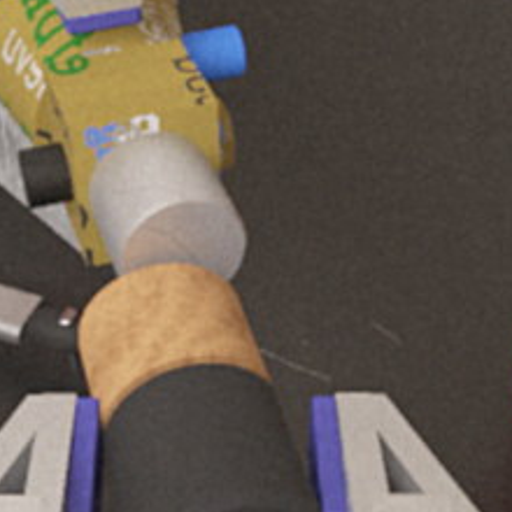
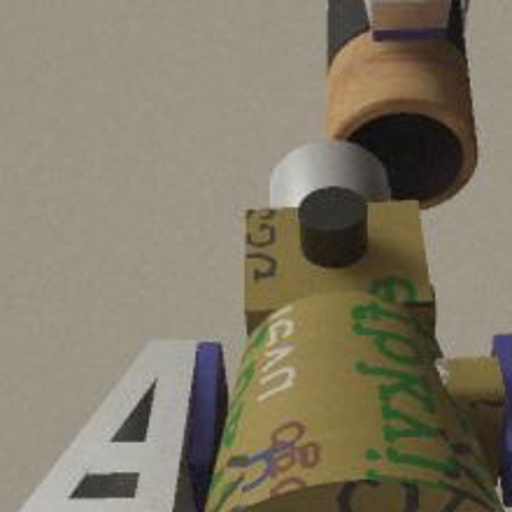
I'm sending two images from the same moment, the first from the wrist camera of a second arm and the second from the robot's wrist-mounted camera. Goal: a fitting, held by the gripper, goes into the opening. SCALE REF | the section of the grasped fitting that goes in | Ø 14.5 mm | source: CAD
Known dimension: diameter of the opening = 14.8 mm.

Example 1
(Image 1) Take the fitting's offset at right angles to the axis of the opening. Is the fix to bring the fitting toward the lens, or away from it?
Away from the lens, 8.1 mm.
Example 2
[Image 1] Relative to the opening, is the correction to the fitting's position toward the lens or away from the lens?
Away from the lens
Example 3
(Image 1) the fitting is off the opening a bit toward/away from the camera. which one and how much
toward, 8.1 mm
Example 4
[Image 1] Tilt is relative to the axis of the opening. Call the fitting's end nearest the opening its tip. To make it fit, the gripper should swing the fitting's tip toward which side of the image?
Left
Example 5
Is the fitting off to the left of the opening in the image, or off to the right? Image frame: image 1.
It's off to the right.
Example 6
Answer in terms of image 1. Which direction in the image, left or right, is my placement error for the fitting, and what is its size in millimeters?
Right, 4.8 mm
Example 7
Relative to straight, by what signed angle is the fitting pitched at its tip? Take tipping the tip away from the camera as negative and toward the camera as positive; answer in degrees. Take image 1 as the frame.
+2°
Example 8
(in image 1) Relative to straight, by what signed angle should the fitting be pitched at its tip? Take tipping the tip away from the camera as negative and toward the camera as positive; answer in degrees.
-2°
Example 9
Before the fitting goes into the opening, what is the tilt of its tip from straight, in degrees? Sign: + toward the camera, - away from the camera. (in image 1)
+2°
